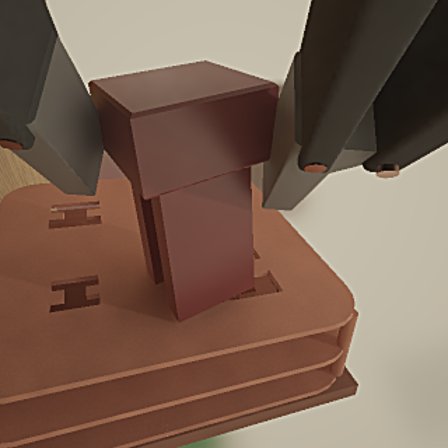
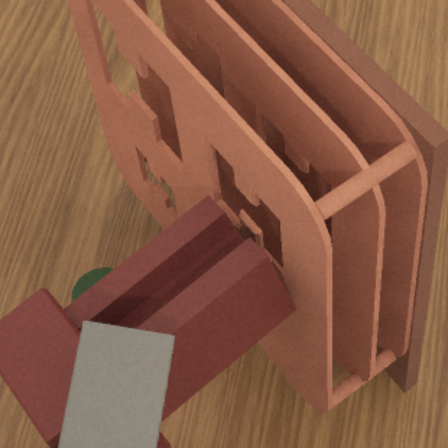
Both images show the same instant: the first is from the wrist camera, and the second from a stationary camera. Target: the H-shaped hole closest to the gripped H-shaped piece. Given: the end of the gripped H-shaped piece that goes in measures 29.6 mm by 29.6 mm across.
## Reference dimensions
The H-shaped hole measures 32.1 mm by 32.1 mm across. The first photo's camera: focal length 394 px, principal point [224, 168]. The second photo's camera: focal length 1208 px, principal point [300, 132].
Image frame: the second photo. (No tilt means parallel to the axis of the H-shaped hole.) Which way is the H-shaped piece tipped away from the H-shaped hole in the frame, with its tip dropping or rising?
rising

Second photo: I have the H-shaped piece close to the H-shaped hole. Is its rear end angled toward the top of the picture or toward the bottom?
Bottom

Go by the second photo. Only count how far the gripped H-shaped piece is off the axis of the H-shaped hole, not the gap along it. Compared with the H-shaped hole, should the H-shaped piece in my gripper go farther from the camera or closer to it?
It should go closer to the camera.

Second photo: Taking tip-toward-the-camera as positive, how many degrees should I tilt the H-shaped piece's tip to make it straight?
-7.3 degrees

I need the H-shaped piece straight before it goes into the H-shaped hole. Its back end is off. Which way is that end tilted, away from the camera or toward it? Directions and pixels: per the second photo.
Away from the camera.

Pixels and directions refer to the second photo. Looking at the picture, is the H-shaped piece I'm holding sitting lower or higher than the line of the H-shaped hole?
lower
